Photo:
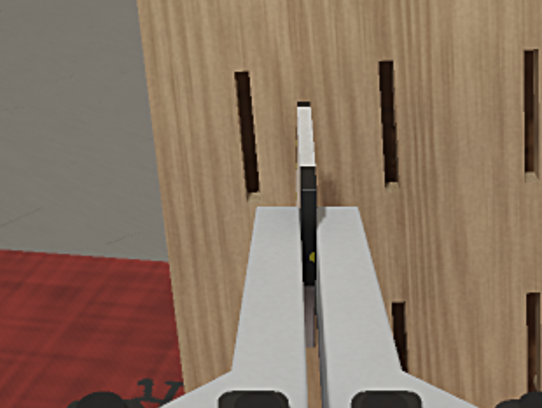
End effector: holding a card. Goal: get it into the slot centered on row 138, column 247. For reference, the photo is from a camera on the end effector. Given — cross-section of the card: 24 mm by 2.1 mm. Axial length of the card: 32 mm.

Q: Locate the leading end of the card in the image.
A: [303, 170]

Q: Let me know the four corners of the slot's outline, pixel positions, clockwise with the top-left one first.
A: [233, 71], [249, 70], [261, 201], [246, 203]

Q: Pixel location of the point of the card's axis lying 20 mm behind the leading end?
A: [306, 229]

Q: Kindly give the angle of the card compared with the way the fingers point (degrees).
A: 0.0

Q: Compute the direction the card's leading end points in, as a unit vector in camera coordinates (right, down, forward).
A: [0.00, -0.31, 0.95]

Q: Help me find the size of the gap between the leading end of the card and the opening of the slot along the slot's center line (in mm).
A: 13

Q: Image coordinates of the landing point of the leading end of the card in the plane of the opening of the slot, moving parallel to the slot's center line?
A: [301, 139]

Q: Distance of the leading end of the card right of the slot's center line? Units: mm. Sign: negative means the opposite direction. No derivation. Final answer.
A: 9

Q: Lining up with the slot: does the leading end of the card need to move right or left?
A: left

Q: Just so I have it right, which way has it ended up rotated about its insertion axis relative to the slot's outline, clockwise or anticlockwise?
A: Clockwise
